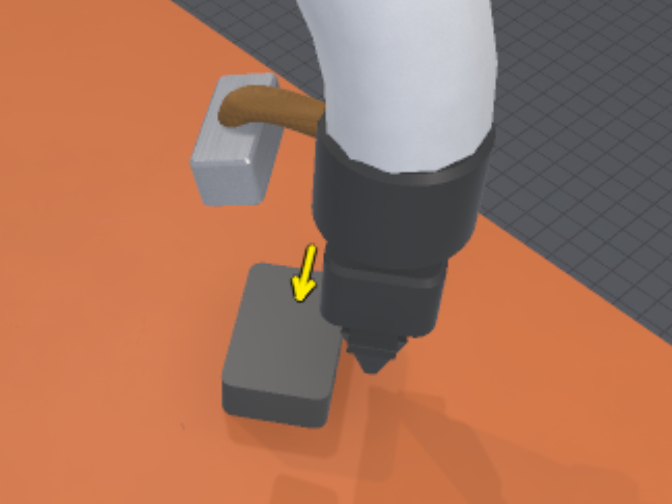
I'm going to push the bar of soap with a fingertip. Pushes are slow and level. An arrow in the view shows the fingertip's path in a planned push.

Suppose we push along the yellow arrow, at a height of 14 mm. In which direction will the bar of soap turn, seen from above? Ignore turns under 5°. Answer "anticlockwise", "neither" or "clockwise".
neither
